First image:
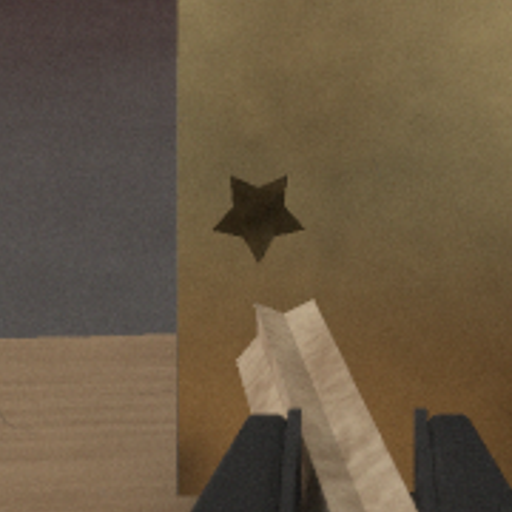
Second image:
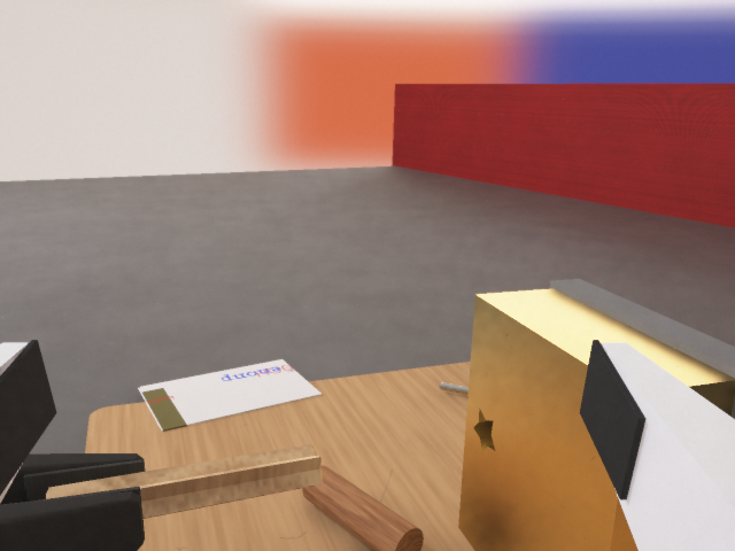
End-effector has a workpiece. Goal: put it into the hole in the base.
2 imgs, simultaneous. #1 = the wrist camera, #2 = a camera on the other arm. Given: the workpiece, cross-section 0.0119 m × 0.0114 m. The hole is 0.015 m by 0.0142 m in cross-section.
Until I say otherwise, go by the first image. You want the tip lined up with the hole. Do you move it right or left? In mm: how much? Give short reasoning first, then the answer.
Tip at (283, 340), hole at (258, 214)
Gap along the axis ≈ 55.2 mm
Pushed straight in, it lands at (284, 217)
Its miss has a component of 25.8 px right
Scale that way ≈ 6.29 px/mm
Offset = 25.8 / 6.29 = 4.1 mm
So: 4.1 mm left
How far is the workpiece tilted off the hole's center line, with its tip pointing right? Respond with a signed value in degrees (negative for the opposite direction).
-7
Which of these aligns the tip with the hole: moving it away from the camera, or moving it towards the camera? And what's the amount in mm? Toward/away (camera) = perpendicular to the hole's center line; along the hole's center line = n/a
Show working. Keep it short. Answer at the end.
The first image: tip at (283, 340), hole at (258, 214)
The second image: tip at (317, 465), hole at (484, 432)
Let g be the gap along the axis, d the offset away from the first image's camera, and s the offset to the right in the first image
s ≈ 4.1 mm
In the first image it looks 14.9 mm out along the axis: 0.27 g + 0.96 d - 0.03 s = 14.9
In the second image it looks 48.2 mm out along the axis: 0.9 g + 0.24 d - 0.36 s = 48.2
Solving: g = 55.2 mm, d = 0.1 mm
So: 0.1 mm towards
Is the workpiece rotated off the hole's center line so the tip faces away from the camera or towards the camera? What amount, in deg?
3° away
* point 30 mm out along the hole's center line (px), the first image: (254, 274)
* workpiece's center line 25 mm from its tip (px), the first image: (310, 409)
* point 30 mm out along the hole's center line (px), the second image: (395, 445)
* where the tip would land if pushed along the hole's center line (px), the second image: (490, 439)
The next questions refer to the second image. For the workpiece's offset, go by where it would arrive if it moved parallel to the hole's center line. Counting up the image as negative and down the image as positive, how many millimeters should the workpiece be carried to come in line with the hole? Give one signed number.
-2.6 mm
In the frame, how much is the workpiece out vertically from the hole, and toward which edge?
2.6 mm, toward the bottom edge
